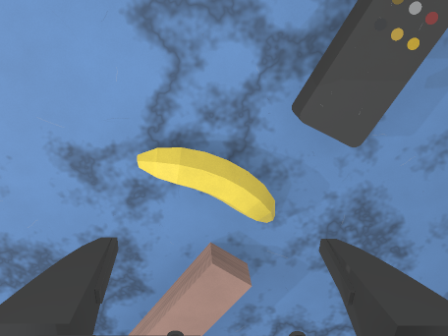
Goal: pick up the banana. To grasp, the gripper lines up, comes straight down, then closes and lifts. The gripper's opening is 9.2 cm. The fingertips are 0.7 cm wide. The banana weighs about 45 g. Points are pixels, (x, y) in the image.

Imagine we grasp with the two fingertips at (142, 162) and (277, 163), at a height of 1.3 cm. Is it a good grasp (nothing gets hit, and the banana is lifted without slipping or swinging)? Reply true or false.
false
